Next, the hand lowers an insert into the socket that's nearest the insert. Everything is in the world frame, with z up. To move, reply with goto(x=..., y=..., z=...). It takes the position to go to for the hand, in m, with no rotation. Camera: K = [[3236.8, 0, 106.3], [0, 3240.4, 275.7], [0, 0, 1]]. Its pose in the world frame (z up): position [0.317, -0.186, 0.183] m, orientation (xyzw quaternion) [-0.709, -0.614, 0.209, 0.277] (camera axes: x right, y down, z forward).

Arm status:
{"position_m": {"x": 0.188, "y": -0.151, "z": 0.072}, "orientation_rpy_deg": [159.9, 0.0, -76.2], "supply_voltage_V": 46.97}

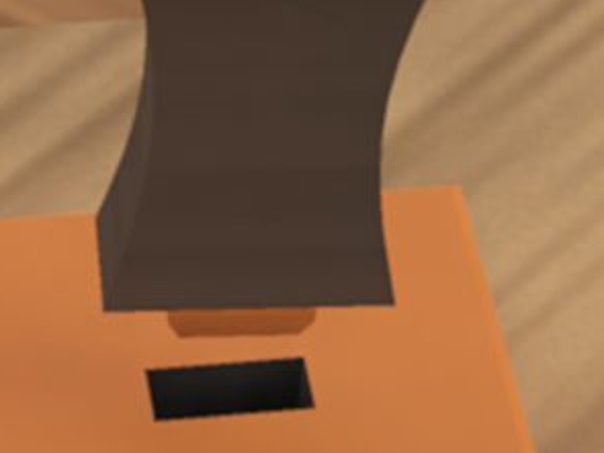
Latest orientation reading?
[159.9, 0.0, -76.2]
